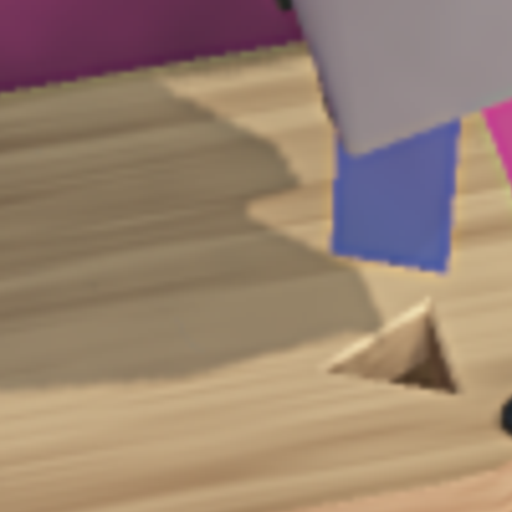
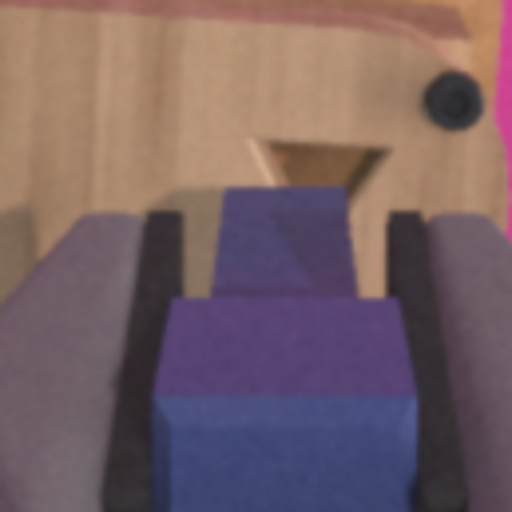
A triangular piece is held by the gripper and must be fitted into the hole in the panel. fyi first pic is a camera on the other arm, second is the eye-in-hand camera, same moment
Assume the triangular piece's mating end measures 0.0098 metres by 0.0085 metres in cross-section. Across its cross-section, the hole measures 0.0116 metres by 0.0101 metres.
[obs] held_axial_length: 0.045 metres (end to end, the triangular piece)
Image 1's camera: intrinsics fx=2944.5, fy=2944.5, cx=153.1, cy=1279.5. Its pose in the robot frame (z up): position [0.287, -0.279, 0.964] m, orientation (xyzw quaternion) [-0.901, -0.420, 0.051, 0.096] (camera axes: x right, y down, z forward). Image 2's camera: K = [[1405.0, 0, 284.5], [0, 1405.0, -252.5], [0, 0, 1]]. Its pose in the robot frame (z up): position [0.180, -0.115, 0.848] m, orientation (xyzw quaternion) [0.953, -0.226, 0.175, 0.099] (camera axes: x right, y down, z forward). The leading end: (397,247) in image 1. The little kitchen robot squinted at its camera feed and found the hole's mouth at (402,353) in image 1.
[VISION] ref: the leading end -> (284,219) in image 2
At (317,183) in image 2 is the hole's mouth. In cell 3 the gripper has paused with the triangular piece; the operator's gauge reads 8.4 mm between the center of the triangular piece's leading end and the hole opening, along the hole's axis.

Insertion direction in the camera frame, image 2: [0.01, -0.09, 1.00]

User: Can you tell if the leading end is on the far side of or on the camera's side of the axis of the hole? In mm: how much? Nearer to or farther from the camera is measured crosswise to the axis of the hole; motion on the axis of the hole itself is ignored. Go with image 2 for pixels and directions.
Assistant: Camera's side, 0.5 mm

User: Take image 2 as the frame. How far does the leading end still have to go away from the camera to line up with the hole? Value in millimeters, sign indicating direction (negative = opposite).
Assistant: +0.5

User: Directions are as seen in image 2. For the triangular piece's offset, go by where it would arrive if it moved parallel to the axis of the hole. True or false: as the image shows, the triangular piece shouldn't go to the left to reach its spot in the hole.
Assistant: True

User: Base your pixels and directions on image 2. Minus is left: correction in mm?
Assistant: 2.8 mm
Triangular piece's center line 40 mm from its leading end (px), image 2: (284,486)
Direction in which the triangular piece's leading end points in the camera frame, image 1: [0.01, 0.58, 0.81]

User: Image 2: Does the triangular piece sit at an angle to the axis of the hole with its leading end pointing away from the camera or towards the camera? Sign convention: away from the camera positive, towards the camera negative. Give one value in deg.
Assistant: +4
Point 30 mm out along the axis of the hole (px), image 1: (398,24)
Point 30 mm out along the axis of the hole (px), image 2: (325,364)
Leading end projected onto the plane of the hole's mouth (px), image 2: (285,178)

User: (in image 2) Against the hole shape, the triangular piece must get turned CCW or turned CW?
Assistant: CW
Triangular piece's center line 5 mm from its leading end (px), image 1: (400,193)
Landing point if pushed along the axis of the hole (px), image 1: (398,332)

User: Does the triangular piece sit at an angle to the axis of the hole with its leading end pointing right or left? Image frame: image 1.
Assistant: Left

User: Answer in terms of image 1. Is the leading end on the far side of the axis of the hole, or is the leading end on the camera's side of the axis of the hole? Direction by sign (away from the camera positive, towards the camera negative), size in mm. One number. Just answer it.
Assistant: +2.8
